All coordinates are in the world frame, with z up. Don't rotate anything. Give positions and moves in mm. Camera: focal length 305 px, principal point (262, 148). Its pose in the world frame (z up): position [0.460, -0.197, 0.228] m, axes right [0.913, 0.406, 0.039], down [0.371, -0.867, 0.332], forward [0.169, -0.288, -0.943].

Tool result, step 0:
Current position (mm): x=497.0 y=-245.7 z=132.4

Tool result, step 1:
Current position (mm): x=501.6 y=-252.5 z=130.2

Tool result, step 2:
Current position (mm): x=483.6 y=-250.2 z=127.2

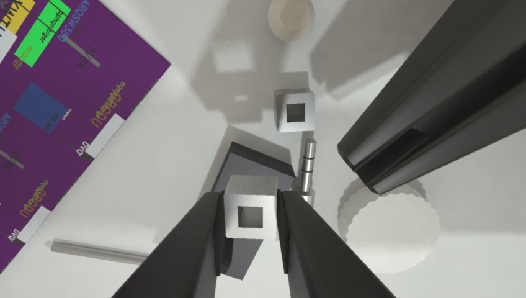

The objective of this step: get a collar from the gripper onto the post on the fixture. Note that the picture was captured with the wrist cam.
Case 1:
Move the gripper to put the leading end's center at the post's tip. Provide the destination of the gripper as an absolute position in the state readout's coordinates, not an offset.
x=486.4 y=-296.4 z=117.6
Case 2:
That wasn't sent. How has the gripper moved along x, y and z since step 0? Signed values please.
x=-13.4 y=-4.5 z=-5.2
